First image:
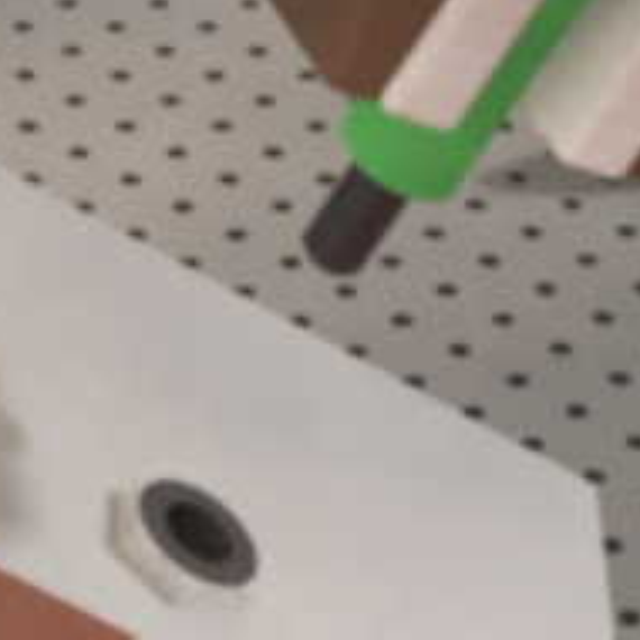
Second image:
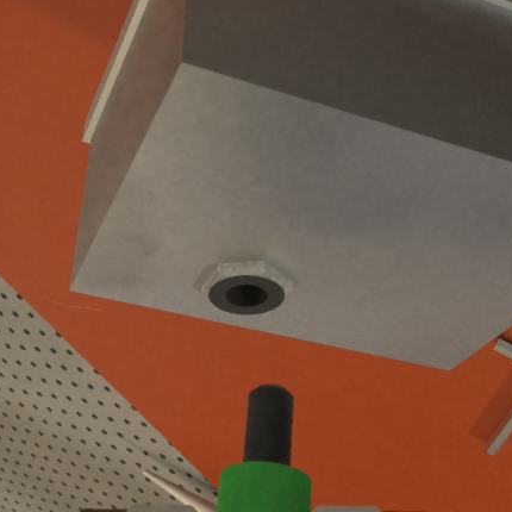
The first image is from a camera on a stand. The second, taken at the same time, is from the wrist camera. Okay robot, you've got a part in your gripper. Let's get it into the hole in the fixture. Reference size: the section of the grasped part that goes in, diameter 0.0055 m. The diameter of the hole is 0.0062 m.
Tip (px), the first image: (326, 259)
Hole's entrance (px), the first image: (198, 533)
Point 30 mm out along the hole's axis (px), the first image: (419, 261)
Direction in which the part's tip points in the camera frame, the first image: [-0.53, 0.78, 0.32]
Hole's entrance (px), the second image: (246, 295)
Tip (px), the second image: (271, 390)
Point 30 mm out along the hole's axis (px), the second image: (245, 501)
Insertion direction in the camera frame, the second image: [0.01, -0.82, 0.58]
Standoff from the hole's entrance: 20.0 mm
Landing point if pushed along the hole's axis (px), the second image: (269, 253)
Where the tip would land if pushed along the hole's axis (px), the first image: (185, 434)

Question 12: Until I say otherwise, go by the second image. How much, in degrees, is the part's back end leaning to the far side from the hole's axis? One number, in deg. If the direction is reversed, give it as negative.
-1

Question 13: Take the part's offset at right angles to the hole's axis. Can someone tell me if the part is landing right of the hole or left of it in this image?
It's landing right of it.

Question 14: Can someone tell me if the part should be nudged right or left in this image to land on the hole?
It should be nudged left.

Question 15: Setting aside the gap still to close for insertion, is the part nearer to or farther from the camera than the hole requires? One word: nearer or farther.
nearer

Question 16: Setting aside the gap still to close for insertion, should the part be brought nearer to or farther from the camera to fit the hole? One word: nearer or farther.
farther

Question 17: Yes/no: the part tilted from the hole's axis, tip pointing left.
No

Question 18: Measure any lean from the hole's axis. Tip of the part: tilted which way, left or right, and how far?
4° to the right

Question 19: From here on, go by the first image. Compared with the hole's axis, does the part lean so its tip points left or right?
Right

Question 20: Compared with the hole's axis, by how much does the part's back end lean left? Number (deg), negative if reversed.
4
